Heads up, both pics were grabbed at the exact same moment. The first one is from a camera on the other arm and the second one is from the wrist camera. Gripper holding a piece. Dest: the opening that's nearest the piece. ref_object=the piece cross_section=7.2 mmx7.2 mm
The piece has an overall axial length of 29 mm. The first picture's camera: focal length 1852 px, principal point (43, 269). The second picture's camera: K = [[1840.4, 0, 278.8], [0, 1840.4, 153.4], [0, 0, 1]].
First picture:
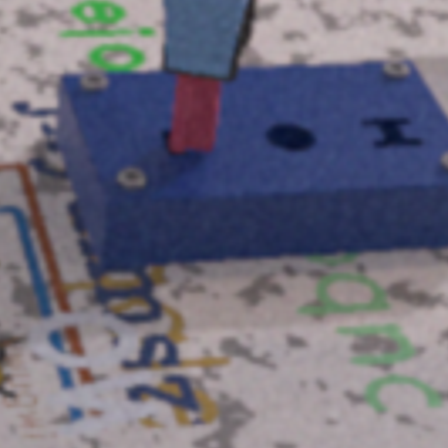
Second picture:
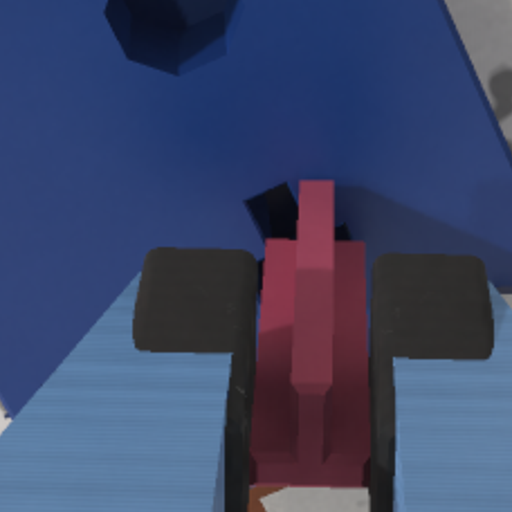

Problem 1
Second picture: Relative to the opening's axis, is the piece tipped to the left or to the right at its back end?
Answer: Left

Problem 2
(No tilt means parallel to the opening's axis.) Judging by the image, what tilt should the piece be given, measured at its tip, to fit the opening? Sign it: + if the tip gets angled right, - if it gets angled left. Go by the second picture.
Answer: -4.7°

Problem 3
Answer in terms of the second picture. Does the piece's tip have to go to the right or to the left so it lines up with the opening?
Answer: Left
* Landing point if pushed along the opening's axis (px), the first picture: (192, 149)
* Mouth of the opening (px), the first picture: (186, 142)
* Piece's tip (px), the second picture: (315, 222)
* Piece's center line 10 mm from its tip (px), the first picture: (198, 96)

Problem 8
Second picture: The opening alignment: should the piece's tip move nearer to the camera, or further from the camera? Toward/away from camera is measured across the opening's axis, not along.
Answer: Further

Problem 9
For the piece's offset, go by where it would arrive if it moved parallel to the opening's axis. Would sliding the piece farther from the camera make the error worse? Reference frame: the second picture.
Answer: No
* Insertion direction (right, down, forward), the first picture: [-0.07, 0.80, 0.60]
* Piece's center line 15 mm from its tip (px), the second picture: (313, 321)

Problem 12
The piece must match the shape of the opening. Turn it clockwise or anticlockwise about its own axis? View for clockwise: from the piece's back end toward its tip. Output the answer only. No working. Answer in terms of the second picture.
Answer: Anticlockwise

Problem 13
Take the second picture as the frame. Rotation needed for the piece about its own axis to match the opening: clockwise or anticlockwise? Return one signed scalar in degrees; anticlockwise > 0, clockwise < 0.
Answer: 25.3
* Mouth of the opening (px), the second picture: (289, 238)
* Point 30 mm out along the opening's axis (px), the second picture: (317, 448)
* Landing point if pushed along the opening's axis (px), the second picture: (315, 219)
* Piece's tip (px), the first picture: (193, 146)

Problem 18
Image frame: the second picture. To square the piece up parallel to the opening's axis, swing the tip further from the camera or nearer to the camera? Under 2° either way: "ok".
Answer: ok
